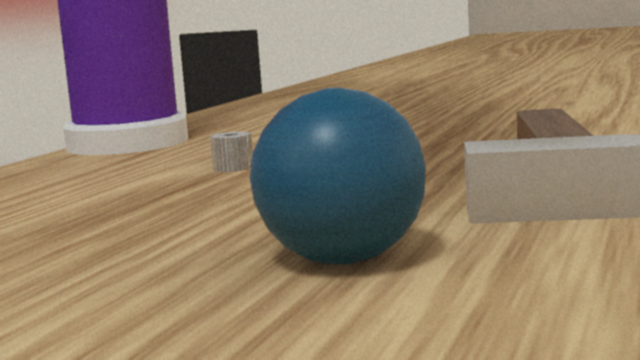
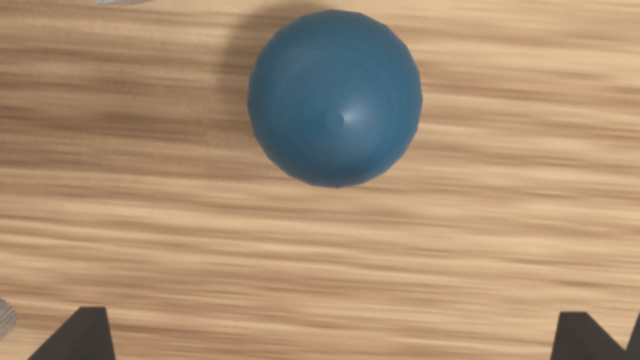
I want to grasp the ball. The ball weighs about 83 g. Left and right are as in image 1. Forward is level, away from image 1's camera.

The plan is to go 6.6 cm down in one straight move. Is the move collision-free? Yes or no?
Yes
